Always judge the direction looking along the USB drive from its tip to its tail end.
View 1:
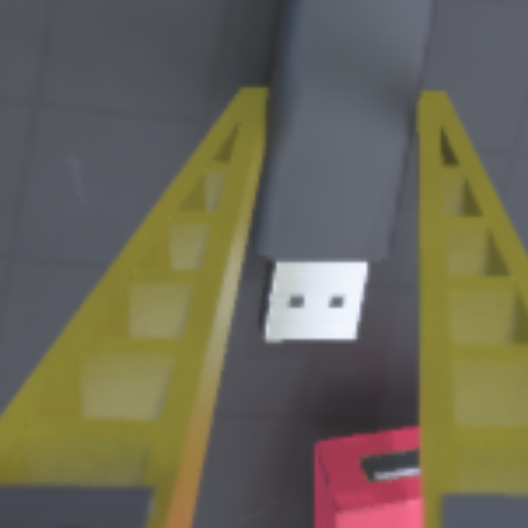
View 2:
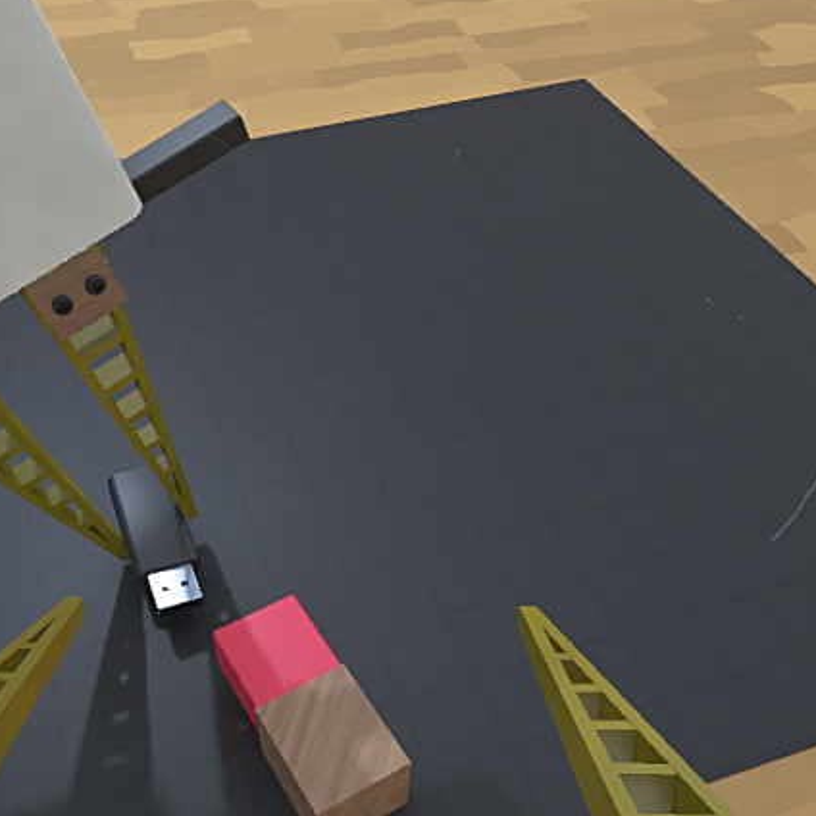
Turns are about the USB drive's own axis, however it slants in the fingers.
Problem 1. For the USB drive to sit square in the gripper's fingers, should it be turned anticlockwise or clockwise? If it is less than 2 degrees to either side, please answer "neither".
anticlockwise
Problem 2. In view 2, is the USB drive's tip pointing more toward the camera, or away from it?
toward
